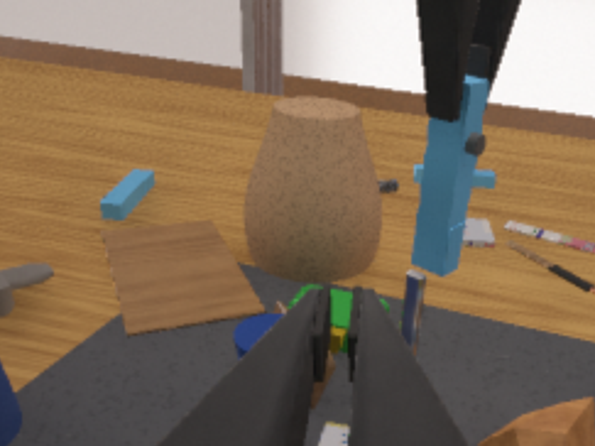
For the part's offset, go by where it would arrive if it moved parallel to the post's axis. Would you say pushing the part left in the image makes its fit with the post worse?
No

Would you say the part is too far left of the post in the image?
No

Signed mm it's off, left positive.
-6.8 mm
